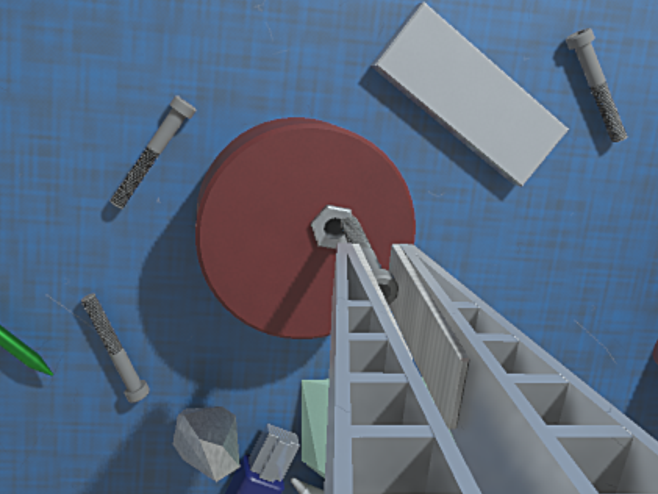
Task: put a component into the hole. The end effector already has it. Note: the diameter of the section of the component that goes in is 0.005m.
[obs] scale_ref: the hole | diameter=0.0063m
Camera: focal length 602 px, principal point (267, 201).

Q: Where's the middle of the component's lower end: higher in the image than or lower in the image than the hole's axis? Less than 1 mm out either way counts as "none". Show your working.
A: Tip at (349, 223), hole at (334, 228)
Gap along the axis ≈ 4.9 mm
Pushed straight in, it lands at (345, 219)
Its miss has a component of 8.7 px toward the top of the picture
Scale that way ≈ 3.46 px/mm
Offset = 8.7 / 3.46 = 2.5 mm
=> higher
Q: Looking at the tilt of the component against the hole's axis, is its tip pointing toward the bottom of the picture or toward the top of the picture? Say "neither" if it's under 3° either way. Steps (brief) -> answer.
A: Tip at (349, 223)
10 mm back along its center line: (356, 238)
If it were straight, that would be at (358, 233)
The difference has a component of 5.6 px toward the bottom of the picture
At about 3.77 px/mm, that's 5.6 / 3.77 = 1.5 mm
Its rear end leans asin(1.5 / 10) = 9° that way, so its tip points toward the top of the picture
=> up
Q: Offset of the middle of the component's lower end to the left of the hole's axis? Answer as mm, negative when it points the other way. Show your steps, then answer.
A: Tip at (349, 223), hole at (334, 228)
Gap along the axis ≈ 4.9 mm
Pushed straight in, it lands at (345, 219)
Its miss has a component of 10.1 px right
Scale that way ≈ 3.5 px/mm
Offset = 10.1 / 3.5 = 2.9 mm
=> -2.9
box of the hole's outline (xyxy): [323, 217, 345, 239]
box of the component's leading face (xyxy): [340, 215, 357, 231]
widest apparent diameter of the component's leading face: 18 px
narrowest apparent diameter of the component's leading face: 16 px
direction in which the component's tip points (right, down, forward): [-0.05, -0.35, 0.94]
